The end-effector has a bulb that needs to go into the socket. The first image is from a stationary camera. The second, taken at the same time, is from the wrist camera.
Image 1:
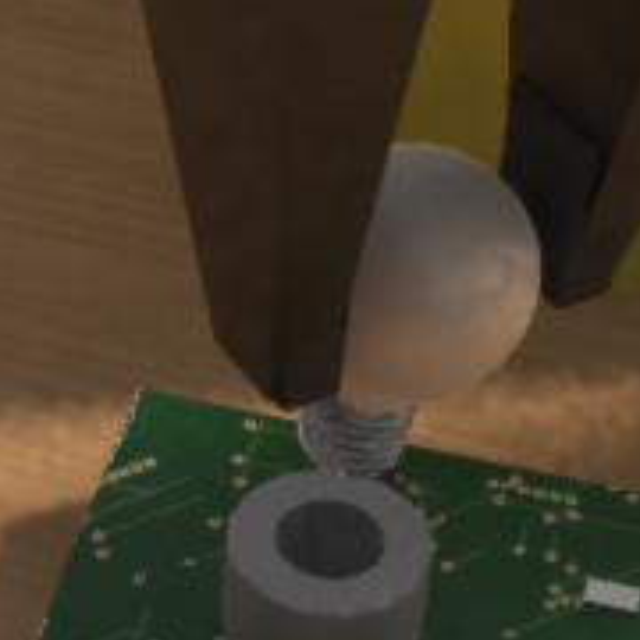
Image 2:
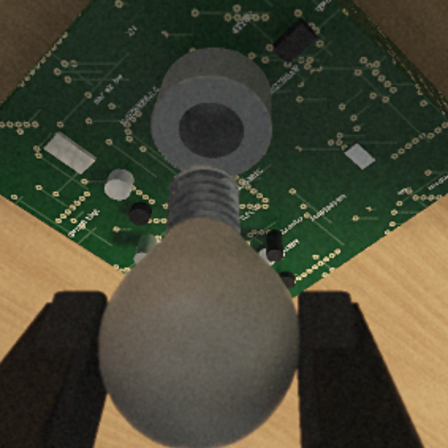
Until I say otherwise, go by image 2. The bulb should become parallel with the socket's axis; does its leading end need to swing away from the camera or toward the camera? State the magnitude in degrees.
away, 9°
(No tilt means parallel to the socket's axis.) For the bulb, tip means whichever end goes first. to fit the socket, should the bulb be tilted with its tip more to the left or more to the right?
right
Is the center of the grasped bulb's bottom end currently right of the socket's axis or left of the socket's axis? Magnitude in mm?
right, 0.3 mm
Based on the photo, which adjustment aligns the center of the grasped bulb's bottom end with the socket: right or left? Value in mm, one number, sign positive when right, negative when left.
-0.3
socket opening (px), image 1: (330, 539)
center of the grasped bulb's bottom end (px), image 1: (348, 440)
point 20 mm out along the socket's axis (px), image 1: (344, 412)
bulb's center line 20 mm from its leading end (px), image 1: (391, 320)
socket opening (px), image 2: (211, 131)
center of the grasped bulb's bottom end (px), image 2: (204, 188)
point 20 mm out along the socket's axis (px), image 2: (201, 195)
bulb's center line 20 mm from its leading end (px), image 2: (202, 290)
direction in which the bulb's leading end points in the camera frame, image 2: [-0.07, -0.66, 0.75]
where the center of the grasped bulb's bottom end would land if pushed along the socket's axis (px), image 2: (212, 135)
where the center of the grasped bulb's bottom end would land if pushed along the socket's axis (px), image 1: (335, 544)
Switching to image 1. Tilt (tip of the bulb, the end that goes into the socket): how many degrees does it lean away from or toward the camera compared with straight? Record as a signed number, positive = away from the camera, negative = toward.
5°
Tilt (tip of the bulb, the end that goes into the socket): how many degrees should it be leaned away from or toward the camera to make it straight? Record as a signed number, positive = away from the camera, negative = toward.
-5°
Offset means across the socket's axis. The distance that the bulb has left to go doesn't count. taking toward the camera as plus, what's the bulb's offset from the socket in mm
+0.7 mm
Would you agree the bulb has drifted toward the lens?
Yes
